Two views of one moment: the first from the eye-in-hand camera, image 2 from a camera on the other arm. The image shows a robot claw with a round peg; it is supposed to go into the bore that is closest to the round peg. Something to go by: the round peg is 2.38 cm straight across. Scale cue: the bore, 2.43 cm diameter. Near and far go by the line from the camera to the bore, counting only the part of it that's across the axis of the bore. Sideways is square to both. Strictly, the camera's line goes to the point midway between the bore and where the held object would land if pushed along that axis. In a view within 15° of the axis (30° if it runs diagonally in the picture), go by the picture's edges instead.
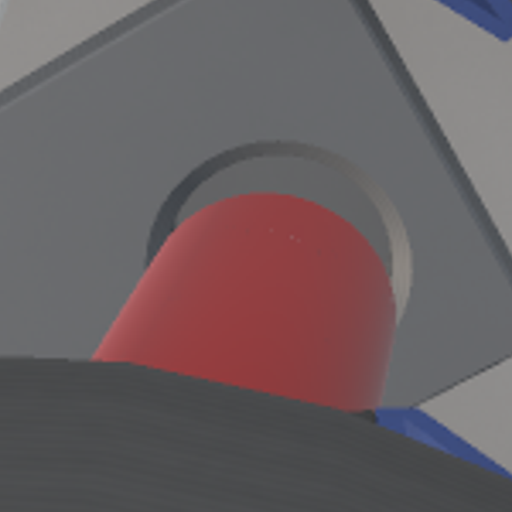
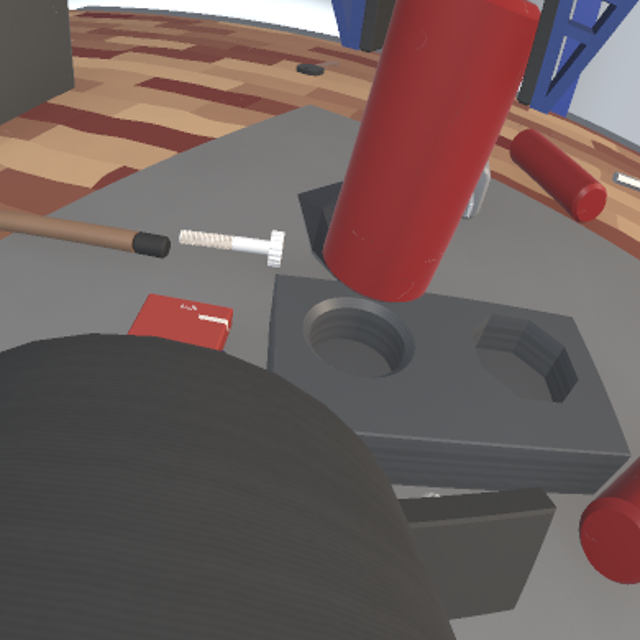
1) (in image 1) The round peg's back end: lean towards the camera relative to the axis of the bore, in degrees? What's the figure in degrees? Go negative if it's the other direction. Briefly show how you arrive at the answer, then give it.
If it were straight, the round peg would be seen about 19° from end-on
It's seen about 21° from end-on
Its back end leans 21 - 19 = 2° further from the camera, so its tip points nearer to the camera
Answer: -2
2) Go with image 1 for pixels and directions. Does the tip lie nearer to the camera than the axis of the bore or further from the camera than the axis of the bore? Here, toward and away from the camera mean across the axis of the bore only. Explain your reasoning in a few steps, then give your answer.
Image 1: tip at (271, 308), bore at (278, 270)
Image 2: tip at (373, 270), bore at (359, 334)
Let g be the gap along the axis, d the offset away from image 1's camera, and s the offset to the right in image 1
s ≈ -0.2 mm
In image 1 it looks 3.6 mm out along the axis: 0.3 g + 0.95 d = 3.6
In image 2 it looks 14.1 mm out along the axis: 0.75 g + 0.62 d + 0.23 s = 14.1
Solving: g = 21.3 mm, d = -2.9 mm
Answer: Nearer
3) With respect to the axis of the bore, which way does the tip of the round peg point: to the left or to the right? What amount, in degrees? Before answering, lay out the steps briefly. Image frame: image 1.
Tip at (271, 308)
10 mm back along its center line: (256, 345)
If it were straight, that would be at (267, 343)
The difference has a component of 10.5 px to the left
At about 11.21 px/mm, that's 10.5 / 11.21 = 0.9 mm
Its back end leans asin(0.9 / 10) = 5° that way, so its tip points to the right
Answer: 5° right
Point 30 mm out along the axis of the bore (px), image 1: (267, 369)
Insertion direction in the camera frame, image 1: [-0.02, -0.45, 0.90]
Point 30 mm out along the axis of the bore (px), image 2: (388, 231)
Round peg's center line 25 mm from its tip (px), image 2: (412, 171)
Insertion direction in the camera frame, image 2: [-0.04, 0.64, 0.77]
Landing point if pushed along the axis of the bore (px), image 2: (354, 340)
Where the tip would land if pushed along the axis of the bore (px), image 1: (279, 244)
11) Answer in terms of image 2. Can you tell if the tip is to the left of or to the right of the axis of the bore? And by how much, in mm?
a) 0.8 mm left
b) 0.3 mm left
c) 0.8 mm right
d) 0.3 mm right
a
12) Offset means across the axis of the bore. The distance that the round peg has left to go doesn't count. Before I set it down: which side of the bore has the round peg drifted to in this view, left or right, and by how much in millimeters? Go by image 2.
Left, 0.8 millimeters
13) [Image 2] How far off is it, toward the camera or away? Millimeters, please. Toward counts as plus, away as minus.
+2.8 mm
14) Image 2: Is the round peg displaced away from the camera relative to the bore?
No
